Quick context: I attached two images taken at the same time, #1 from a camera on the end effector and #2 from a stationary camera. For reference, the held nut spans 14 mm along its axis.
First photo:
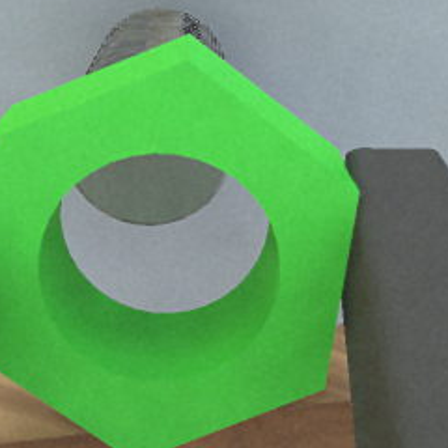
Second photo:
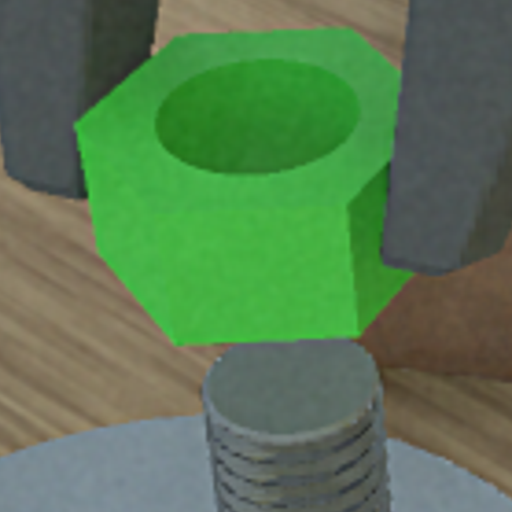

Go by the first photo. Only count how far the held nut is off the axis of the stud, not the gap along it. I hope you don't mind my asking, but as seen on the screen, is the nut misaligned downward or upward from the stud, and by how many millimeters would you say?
Downward, 3.0 mm

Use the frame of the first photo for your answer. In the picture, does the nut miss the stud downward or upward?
It misses downward in the picture.

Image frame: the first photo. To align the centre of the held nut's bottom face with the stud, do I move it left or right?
left

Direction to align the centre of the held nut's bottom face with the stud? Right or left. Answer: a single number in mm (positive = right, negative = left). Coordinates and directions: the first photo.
-1.8

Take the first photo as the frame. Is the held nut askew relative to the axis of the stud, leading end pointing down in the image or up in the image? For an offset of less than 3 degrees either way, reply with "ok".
ok
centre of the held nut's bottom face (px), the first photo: (165, 215)
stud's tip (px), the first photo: (148, 145)
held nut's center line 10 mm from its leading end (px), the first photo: (161, 254)
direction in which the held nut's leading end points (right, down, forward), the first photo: [-0.07, -0.27, 0.96]
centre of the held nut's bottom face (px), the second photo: (273, 246)
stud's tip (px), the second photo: (290, 379)
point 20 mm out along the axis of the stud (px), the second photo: (270, 193)
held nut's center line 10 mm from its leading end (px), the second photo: (262, 151)
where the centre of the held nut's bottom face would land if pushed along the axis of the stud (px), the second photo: (284, 354)
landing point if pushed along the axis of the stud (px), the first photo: (169, 177)
